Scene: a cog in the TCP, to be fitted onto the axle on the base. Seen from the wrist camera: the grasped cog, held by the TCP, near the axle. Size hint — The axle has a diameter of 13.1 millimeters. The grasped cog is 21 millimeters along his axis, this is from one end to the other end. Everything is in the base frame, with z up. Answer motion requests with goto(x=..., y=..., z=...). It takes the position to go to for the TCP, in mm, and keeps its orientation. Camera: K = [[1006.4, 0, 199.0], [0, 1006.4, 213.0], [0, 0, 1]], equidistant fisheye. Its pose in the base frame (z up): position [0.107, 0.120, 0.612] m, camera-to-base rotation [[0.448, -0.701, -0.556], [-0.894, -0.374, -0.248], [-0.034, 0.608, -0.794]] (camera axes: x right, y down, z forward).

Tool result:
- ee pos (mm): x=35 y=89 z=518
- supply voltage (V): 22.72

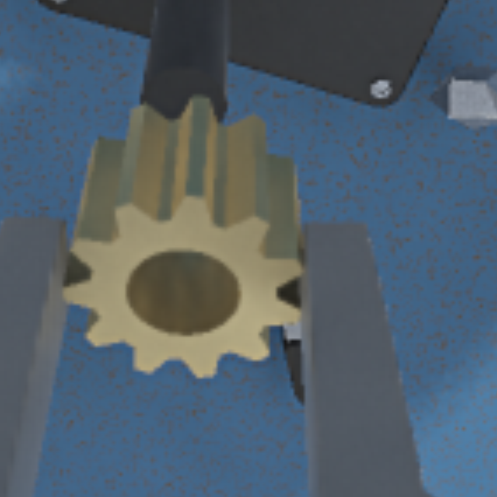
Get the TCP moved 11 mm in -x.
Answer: goto(x=24, y=89, z=518)

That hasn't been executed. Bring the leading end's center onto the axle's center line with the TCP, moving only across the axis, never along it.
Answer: goto(x=35, y=91, z=518)

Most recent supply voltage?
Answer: 22.72 V
